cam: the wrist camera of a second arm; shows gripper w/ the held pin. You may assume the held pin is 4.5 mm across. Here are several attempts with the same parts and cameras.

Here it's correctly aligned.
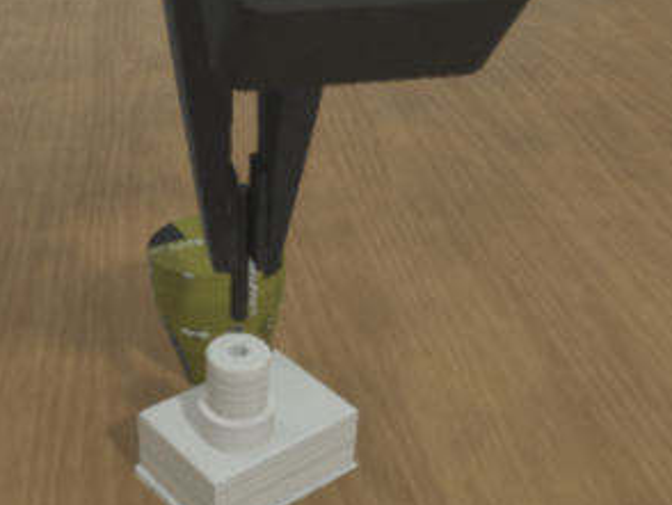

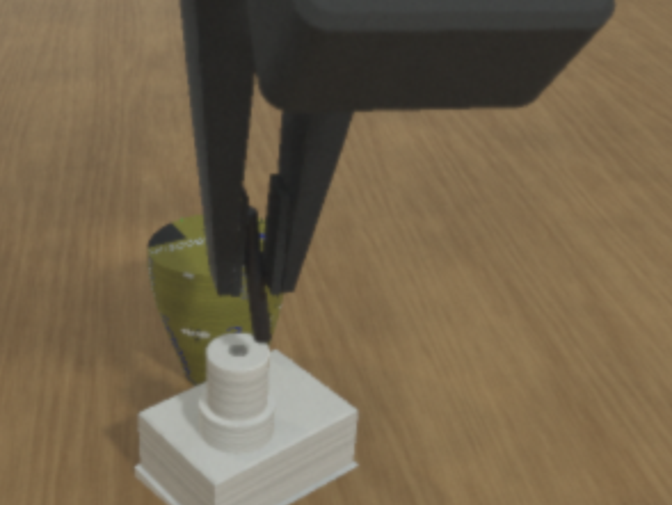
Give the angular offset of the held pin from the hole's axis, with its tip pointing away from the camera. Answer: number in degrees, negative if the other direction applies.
2.3
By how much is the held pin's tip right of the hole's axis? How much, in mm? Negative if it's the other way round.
5.9
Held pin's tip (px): (262, 338)
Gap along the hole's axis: 9.3 mm

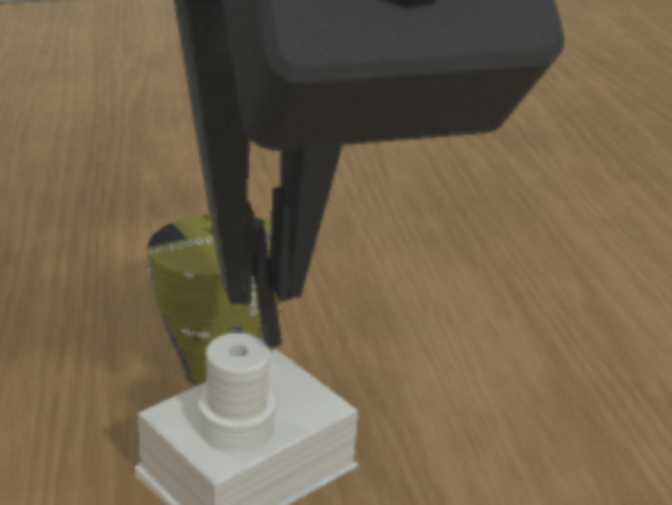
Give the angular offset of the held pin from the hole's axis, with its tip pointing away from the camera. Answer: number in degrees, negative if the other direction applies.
1.7
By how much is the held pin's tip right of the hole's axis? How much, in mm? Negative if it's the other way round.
8.8
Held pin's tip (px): (273, 343)
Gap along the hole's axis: 0.7 mm

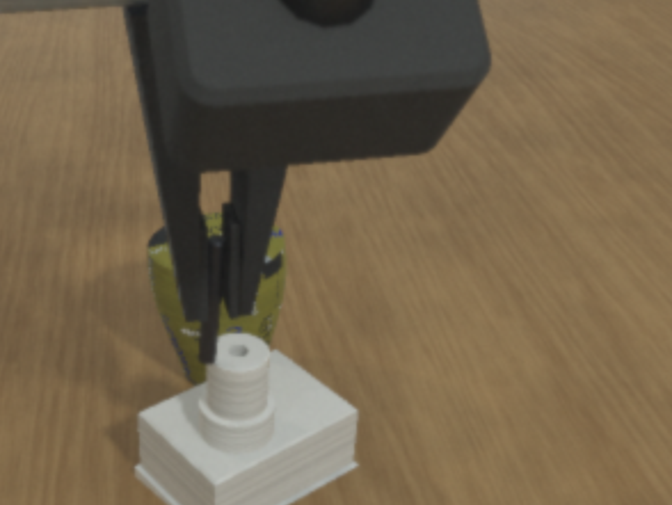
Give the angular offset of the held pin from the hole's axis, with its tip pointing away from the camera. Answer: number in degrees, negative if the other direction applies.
3.3
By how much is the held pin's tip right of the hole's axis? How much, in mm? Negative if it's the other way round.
-7.8
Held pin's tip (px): (207, 359)
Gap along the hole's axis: 0.3 mm

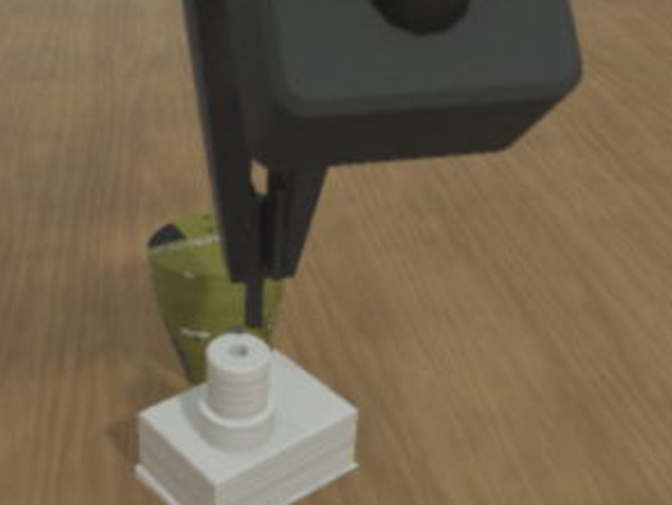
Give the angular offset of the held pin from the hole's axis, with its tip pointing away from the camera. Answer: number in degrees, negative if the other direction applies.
-0.2
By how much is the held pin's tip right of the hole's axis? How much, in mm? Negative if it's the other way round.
3.6
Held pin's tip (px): (253, 325)
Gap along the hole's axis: 6.8 mm
